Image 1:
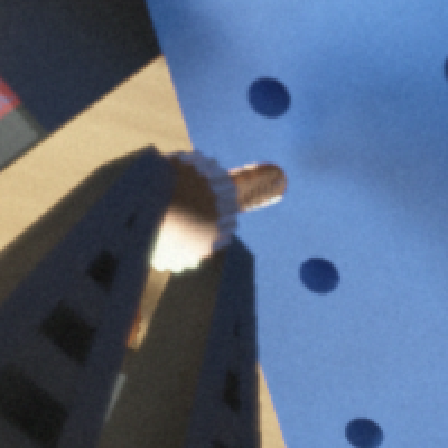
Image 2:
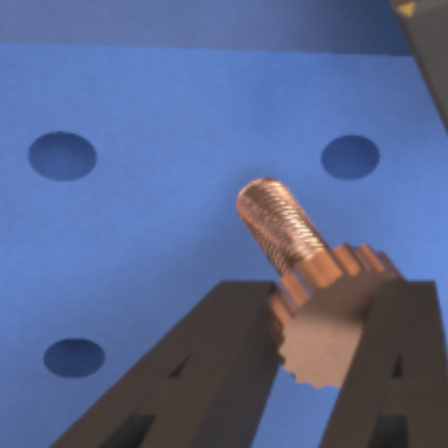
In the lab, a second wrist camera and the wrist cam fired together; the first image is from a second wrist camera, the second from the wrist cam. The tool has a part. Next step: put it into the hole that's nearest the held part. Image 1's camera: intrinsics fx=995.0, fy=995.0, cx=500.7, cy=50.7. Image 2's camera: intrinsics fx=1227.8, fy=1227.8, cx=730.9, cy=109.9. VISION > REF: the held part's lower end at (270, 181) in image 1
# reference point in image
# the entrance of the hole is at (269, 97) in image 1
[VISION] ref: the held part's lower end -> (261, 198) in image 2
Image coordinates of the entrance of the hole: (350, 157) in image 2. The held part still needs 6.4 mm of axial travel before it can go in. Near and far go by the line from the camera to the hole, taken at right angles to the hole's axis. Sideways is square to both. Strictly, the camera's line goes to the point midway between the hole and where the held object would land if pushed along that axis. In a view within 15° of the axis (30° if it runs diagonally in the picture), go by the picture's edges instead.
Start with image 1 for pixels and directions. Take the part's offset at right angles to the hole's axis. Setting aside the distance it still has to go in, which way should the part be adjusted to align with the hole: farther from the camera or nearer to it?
Nearer
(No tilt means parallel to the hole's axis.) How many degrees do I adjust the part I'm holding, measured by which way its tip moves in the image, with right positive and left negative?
-17.2°
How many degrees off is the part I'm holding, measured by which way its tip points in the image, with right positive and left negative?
17.2°
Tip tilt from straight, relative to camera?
8.0° away from the camera.
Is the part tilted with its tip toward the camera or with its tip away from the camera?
It's tilted 8.0° with its tip away from the camera.
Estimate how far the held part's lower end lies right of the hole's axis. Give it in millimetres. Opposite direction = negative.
6.9
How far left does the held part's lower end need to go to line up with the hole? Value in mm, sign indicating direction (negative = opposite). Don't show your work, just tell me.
6.9
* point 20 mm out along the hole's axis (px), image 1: (202, 166)
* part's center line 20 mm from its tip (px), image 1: (175, 210)
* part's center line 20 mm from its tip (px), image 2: (345, 320)
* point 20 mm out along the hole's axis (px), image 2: (366, 289)
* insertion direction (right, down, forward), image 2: [-0.31, -0.55, 0.77]
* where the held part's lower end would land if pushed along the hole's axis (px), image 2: (260, 159)
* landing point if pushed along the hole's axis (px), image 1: (288, 159)
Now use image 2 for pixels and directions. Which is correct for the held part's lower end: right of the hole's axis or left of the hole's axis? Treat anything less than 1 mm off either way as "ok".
left
